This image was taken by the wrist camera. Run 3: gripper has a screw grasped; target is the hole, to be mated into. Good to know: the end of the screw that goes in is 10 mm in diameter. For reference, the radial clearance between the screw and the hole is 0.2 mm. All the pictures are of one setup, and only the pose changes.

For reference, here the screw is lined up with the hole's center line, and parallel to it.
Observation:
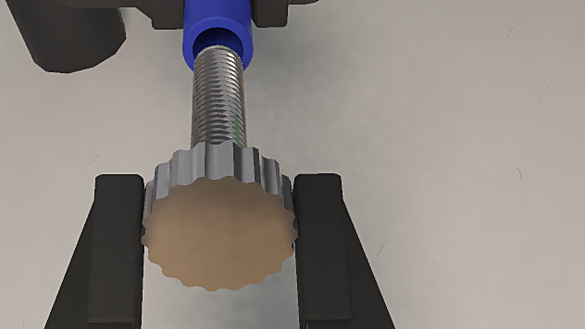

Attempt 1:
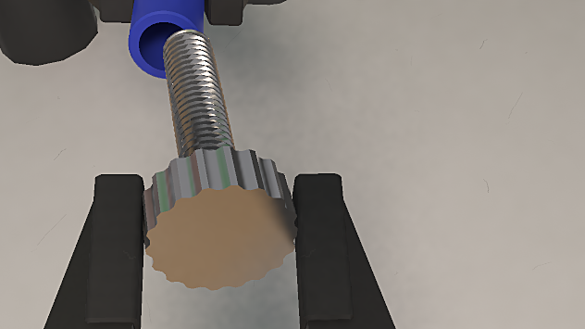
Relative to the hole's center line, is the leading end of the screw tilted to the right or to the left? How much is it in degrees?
8° left
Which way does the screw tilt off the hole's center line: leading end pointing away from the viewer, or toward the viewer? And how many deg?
5° toward
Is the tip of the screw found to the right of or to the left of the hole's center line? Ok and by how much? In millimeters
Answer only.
4.3 mm right
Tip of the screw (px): x=187, y=50
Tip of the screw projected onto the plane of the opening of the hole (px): x=187, y=47
